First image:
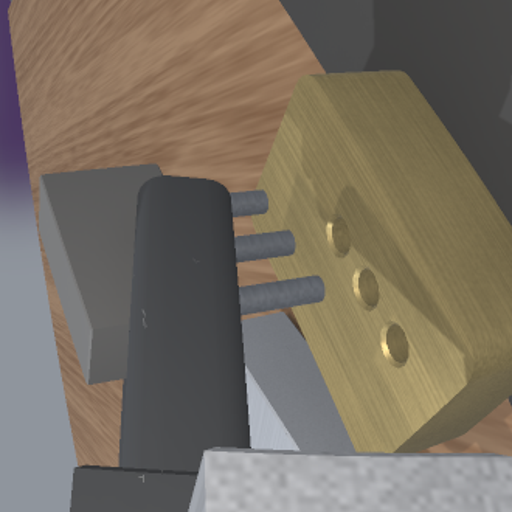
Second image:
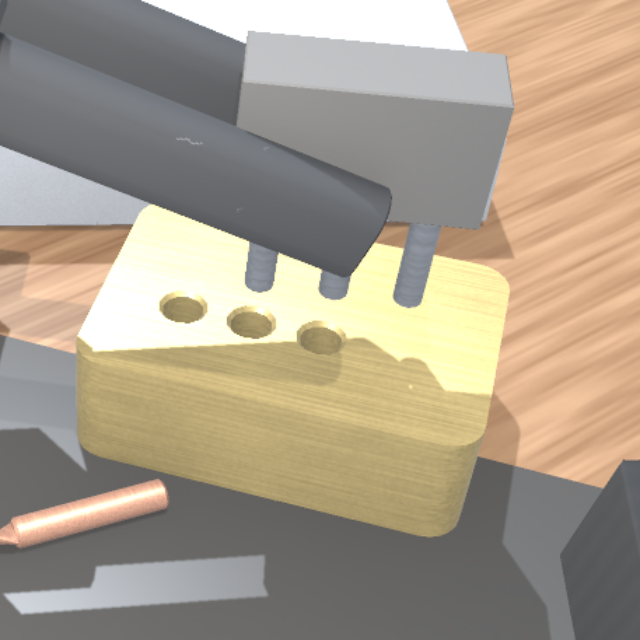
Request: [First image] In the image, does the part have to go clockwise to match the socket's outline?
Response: Yes.
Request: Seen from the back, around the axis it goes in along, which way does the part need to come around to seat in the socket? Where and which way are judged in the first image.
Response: Clockwise
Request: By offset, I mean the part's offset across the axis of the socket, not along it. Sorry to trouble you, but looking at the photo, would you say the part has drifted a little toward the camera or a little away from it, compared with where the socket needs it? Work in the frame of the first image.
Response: away
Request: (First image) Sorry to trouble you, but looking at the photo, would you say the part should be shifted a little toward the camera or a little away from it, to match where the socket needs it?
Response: toward
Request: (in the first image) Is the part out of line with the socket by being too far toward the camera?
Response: No
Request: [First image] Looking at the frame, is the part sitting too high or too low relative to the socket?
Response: Too high
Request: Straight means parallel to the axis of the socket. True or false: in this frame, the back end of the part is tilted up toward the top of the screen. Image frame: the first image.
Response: True
